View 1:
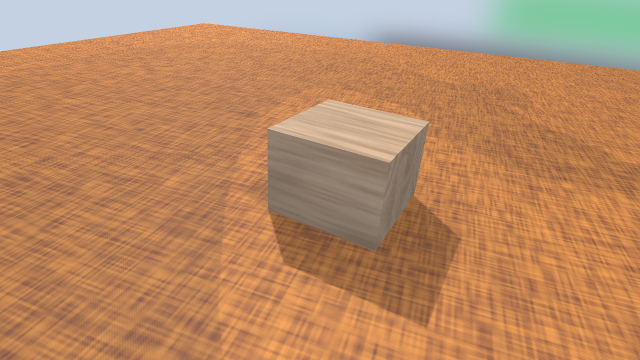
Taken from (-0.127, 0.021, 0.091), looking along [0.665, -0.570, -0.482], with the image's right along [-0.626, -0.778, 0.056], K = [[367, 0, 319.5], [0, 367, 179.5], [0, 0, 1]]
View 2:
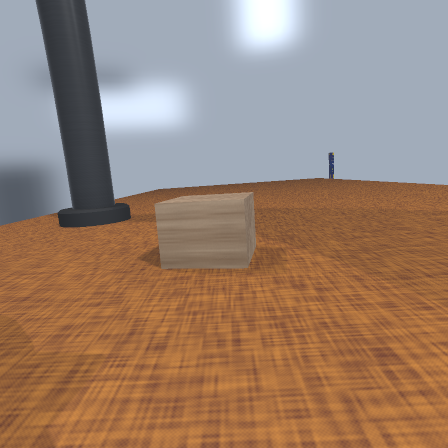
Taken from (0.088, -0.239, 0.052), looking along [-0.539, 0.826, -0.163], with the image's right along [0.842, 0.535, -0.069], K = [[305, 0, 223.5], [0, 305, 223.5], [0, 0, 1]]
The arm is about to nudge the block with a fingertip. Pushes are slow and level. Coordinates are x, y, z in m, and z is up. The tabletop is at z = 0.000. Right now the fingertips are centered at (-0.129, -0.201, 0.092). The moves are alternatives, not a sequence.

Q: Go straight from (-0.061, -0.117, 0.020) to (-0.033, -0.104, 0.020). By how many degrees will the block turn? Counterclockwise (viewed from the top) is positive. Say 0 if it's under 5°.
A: 12

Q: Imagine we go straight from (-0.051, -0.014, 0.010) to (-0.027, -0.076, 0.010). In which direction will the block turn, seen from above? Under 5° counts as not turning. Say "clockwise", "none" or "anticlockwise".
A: none

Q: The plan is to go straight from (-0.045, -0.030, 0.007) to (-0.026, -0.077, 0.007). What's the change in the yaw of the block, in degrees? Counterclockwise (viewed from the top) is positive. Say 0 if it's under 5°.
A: 0

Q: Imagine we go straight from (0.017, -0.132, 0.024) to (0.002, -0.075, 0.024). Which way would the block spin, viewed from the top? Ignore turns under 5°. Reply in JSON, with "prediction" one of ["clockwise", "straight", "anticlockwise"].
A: {"prediction": "anticlockwise"}

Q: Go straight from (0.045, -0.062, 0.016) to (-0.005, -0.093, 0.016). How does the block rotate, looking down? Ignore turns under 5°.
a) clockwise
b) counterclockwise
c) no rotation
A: a

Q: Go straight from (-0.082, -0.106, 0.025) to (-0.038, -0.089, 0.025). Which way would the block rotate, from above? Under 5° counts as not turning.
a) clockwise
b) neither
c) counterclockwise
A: b

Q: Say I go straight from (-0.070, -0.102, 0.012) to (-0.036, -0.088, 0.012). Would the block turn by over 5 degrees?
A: No.

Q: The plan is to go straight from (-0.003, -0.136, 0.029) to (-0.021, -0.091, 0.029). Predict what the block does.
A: It slides along with almost no turn.

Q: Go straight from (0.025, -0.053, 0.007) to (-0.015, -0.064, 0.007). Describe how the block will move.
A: It slides, and turns counterclockwise by about 20° (seen from above).
